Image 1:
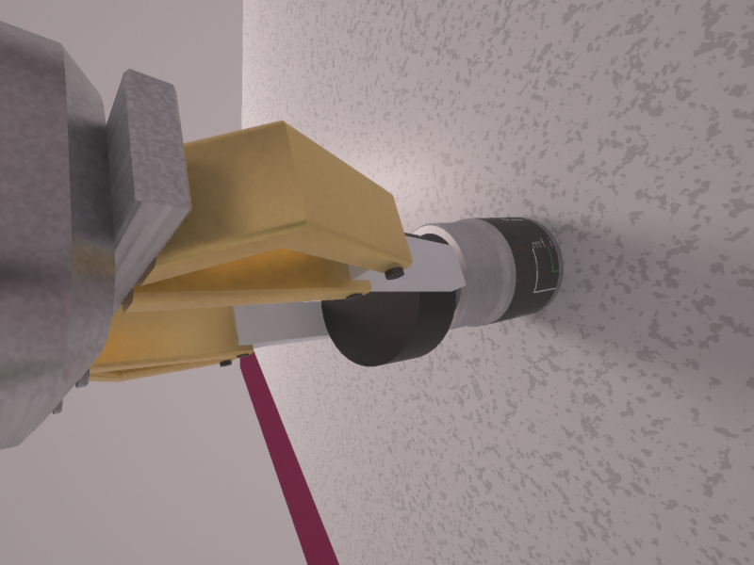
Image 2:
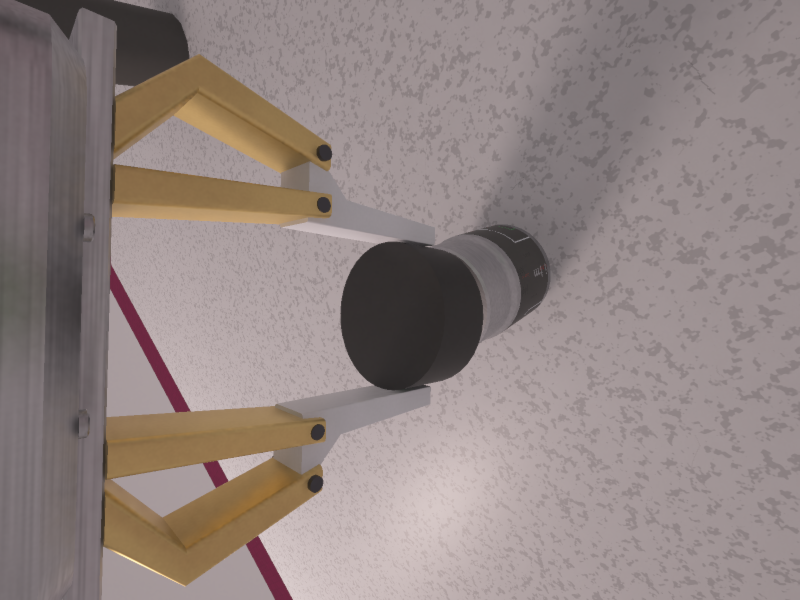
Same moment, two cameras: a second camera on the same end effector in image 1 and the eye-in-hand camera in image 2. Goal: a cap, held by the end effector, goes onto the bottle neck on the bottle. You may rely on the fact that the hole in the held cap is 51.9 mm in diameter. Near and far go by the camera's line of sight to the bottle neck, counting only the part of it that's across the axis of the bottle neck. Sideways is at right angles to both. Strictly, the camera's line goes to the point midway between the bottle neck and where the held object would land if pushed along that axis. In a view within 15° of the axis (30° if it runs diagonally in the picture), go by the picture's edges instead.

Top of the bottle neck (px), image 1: [430, 278]
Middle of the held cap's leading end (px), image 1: [402, 295]
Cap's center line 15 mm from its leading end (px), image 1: [378, 296]
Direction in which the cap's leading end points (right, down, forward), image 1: [0.69, 0.02, 0.72]
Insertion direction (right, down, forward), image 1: [0.85, -0.11, 0.51]
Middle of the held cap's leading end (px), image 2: [426, 314]
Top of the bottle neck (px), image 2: [439, 302]
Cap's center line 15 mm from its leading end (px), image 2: [401, 315]
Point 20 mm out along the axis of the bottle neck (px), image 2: [412, 315]
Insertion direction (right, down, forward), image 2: [0.65, -0.27, 0.71]
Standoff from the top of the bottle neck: 18.4 mm
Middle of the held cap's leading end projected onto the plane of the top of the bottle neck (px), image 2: [451, 302]
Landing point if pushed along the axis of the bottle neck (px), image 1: [434, 290]

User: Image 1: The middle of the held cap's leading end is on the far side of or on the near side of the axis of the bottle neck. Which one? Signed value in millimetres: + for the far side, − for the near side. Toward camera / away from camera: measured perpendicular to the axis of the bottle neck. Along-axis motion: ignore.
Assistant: -1.5

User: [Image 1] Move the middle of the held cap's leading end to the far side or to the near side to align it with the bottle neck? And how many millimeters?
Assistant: 1.5 mm to the far side

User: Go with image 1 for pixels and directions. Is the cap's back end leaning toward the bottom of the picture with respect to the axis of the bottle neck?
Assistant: No

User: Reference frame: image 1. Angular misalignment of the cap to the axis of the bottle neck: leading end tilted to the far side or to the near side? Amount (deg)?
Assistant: 16° to the far side

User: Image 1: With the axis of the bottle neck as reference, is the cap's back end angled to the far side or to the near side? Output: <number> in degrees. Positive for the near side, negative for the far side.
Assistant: 16

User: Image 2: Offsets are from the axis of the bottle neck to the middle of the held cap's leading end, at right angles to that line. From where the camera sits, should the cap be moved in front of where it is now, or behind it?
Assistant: behind
